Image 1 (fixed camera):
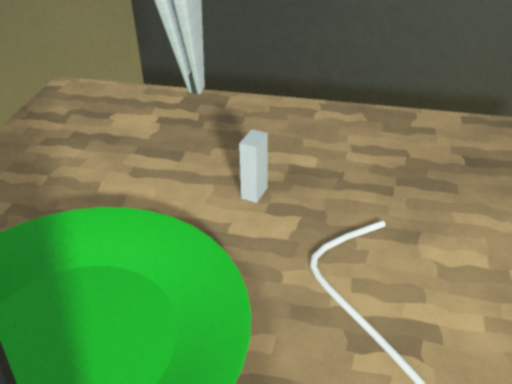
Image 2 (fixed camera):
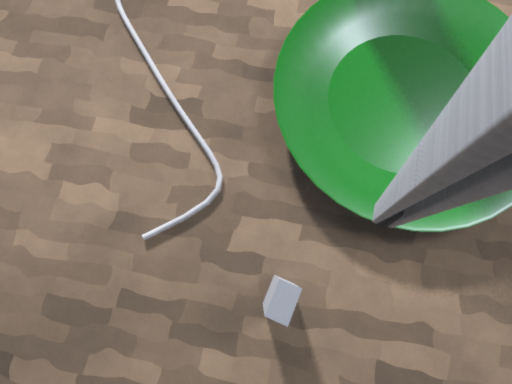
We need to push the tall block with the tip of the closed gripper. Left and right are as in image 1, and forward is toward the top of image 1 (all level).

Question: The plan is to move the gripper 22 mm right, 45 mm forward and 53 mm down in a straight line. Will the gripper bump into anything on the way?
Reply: No
